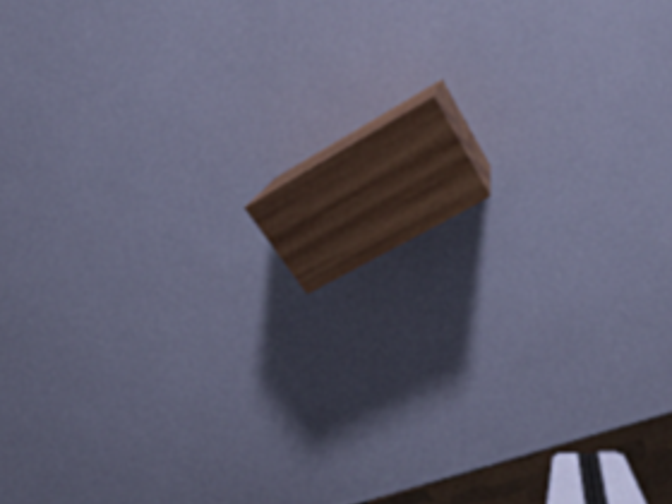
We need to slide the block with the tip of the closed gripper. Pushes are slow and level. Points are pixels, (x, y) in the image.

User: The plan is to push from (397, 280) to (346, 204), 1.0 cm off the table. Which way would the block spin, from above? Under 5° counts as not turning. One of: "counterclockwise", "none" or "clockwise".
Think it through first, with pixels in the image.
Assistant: In the image, it goes mostly up.
The center of mass is at (375, 185). Projected to the push's height, it's at (380, 177).
The push's line passes left of the center of mass.
Pushing up, left of the center of mass, turns it clockwise.
Answer: clockwise
